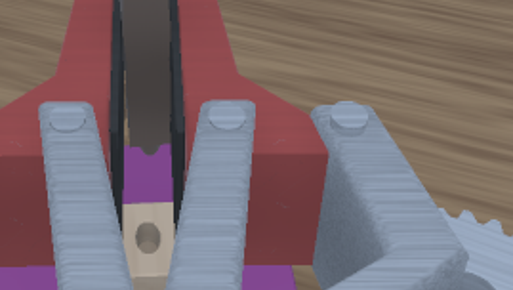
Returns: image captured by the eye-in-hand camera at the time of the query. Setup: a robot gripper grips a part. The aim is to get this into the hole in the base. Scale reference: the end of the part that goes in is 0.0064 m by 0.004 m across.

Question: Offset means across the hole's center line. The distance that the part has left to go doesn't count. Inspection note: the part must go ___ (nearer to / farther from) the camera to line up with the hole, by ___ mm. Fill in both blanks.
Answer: Farther from, 1 mm

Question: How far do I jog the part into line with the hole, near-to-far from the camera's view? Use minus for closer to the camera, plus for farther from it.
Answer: +1 mm

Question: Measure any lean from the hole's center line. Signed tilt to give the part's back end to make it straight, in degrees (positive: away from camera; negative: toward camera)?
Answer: +5°

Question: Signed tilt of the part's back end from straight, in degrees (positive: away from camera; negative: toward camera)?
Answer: -5°

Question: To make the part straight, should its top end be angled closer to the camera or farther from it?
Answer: It should be angled farther from the camera.
